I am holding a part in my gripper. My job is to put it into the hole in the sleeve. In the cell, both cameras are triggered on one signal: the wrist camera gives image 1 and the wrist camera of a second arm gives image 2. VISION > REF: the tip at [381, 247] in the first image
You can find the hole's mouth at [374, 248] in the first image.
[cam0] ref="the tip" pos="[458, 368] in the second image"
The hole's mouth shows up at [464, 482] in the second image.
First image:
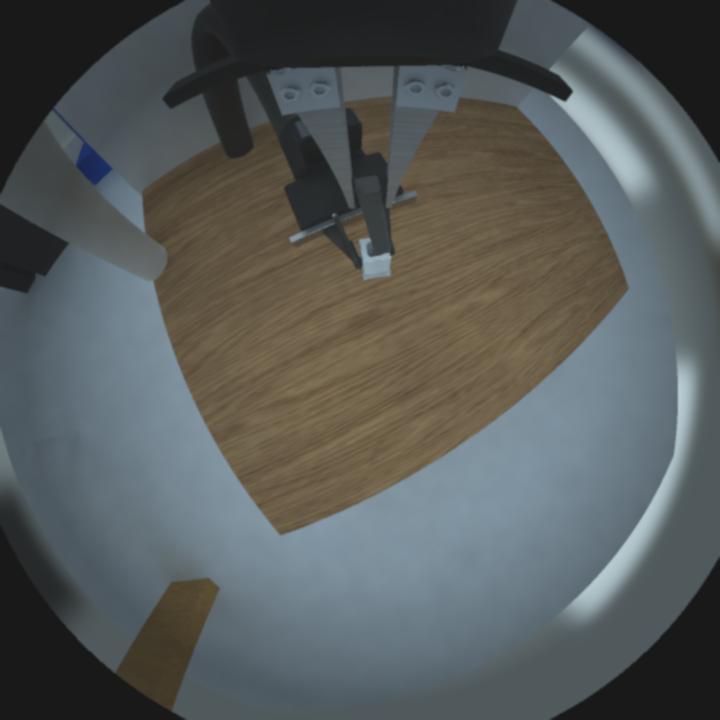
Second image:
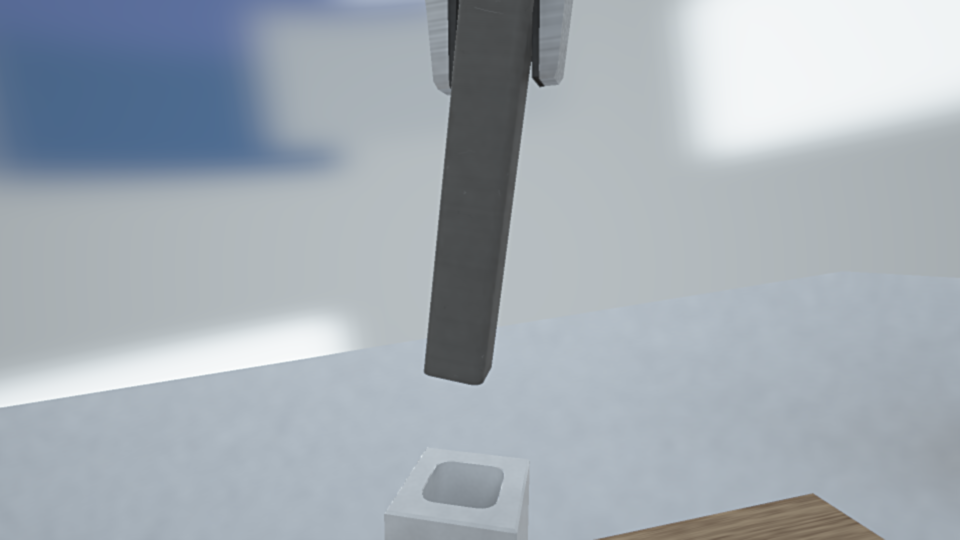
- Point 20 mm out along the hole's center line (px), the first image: [375, 236]
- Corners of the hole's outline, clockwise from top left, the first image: [365, 242], [381, 240], [384, 254], [368, 257]
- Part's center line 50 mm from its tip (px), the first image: [371, 203]
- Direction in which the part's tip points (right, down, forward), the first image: [0.15, 0.05, 0.99]
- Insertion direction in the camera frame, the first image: [0.02, 0.00, 1.00]
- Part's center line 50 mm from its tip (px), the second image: [490, 88]
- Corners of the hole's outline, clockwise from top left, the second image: [439, 458], [506, 467], [494, 510], [417, 499]
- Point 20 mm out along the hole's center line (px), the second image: [465, 370]
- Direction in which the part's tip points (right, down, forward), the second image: [-0.11, 0.97, 0.20]
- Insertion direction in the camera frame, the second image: [-0.01, 0.99, 0.10]
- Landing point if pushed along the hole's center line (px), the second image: [458, 457]
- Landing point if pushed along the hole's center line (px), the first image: [380, 256]
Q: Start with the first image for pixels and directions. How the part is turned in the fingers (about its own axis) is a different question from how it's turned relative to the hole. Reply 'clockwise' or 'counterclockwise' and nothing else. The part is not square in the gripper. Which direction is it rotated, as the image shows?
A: counterclockwise
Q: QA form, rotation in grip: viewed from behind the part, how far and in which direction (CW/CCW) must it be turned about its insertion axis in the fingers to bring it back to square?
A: 7° CW
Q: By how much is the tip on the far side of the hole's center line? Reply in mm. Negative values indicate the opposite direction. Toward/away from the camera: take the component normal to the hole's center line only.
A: -6.8
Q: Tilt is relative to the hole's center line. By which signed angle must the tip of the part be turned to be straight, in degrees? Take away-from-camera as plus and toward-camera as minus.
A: +2°
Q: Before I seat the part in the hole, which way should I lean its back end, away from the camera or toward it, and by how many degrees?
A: Toward the camera, by 2 degrees.
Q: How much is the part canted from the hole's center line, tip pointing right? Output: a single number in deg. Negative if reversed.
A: +8
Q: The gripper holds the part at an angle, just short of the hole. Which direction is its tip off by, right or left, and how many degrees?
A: Right, 8 degrees
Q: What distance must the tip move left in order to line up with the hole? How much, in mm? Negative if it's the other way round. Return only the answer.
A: +4.7
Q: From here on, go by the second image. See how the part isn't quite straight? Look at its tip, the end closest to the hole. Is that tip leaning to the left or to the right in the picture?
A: Left
